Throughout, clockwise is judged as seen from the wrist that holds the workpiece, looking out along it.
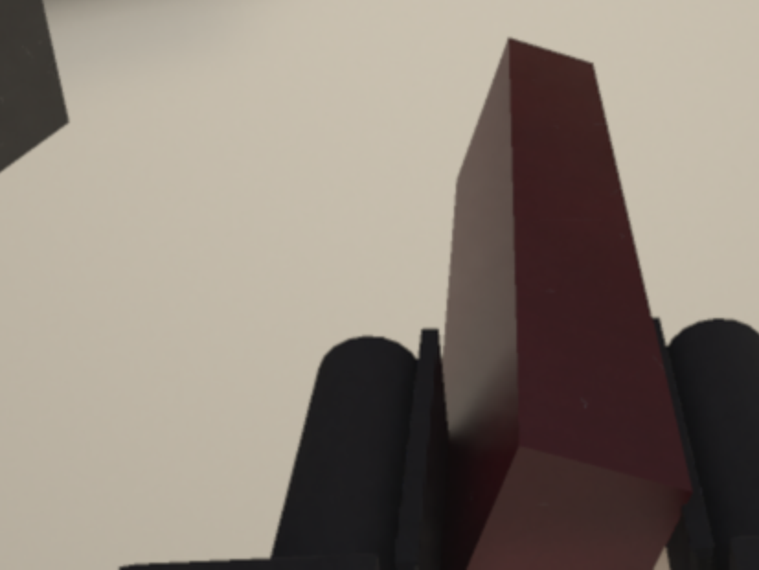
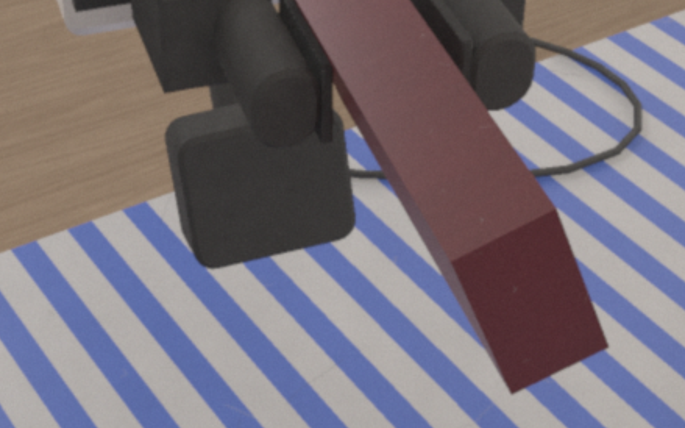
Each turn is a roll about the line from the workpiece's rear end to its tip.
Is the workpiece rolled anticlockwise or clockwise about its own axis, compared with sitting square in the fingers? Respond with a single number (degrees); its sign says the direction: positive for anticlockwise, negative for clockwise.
-21.9
